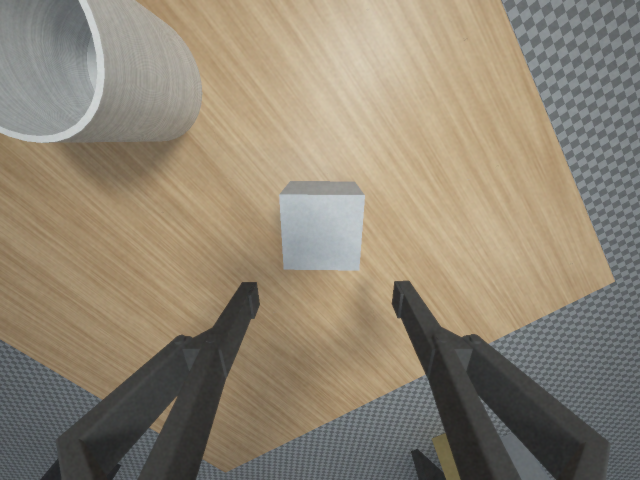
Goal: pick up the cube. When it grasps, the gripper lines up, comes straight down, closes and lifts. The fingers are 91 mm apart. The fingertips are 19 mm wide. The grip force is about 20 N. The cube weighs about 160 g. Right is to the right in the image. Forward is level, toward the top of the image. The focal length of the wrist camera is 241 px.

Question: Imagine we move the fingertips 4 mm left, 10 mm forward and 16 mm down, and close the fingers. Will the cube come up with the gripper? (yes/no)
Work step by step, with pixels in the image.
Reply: Open fingertips: (256, 268) and (382, 267)
Their height above the table: 59 mm
Way in: clear.
Between the pads: nothing. They close 3 mm short of it.
Answer: no
